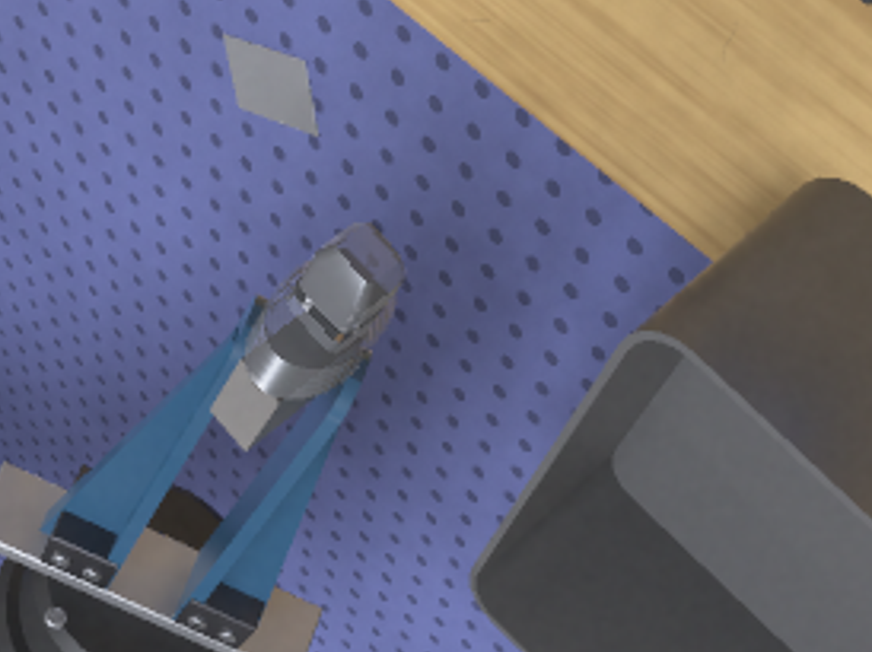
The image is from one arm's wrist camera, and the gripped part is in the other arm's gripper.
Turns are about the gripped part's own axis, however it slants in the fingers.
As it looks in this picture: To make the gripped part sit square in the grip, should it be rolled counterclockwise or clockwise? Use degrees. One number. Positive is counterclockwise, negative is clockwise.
+26
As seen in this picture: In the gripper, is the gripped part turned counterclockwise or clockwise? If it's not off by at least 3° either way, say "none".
clockwise
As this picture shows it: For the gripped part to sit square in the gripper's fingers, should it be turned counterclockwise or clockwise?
counterclockwise
